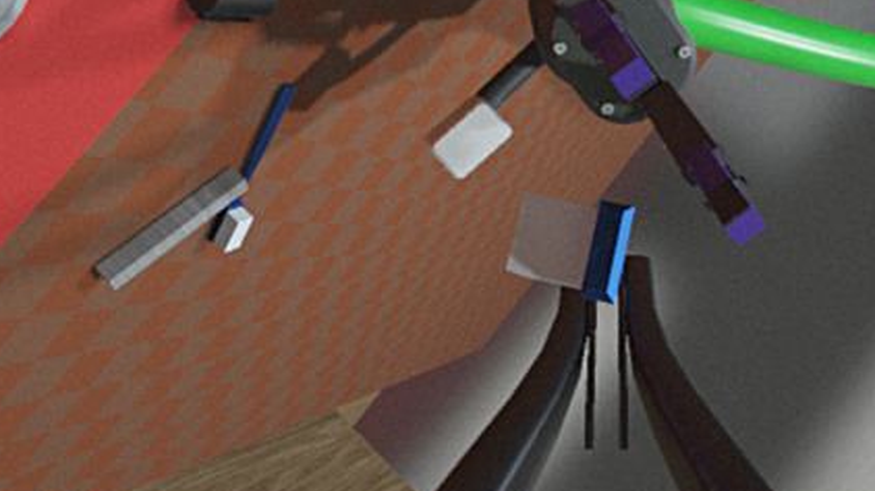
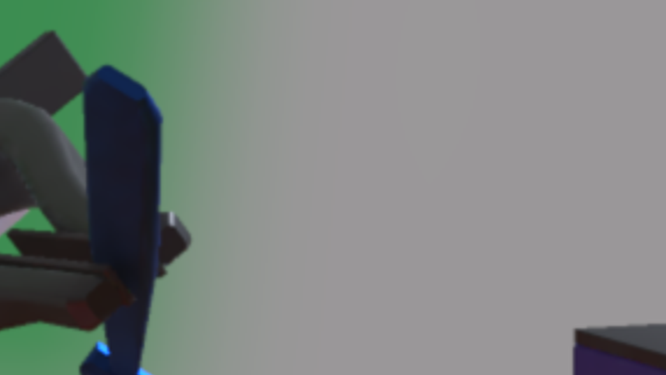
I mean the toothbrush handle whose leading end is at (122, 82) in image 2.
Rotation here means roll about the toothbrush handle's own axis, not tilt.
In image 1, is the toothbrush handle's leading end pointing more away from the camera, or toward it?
Away
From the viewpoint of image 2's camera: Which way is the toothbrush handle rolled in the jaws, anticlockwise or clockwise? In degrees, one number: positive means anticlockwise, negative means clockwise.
+12
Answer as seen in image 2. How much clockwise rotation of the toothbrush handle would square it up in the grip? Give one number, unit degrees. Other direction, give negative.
+12
